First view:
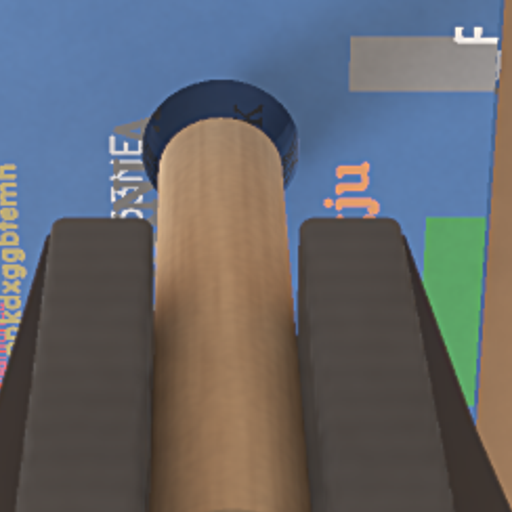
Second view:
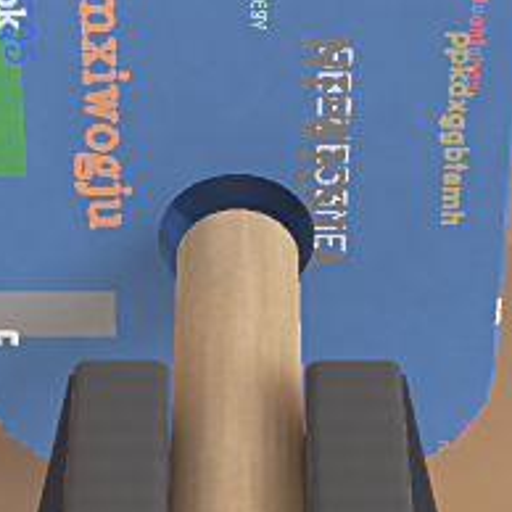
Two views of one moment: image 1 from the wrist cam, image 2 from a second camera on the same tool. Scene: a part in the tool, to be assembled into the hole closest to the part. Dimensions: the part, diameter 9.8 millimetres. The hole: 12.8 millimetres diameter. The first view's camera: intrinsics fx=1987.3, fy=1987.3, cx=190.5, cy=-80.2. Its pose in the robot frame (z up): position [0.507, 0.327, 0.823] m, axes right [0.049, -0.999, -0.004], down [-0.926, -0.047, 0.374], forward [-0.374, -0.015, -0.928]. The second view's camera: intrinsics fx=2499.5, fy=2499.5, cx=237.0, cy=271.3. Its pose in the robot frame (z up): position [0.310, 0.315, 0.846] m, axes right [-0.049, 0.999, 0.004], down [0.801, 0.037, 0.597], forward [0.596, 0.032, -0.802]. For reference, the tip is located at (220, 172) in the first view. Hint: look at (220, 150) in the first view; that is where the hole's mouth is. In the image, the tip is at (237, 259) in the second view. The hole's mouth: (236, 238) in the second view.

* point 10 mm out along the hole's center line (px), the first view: (222, 214)
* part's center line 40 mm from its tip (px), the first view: (229, 497)
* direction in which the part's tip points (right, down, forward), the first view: [0.00, -0.37, 0.93]
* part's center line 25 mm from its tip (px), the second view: (237, 463)
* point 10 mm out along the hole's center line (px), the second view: (237, 313)
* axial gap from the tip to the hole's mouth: 3.2 mm
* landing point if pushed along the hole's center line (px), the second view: (237, 236)
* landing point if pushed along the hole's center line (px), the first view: (220, 153)
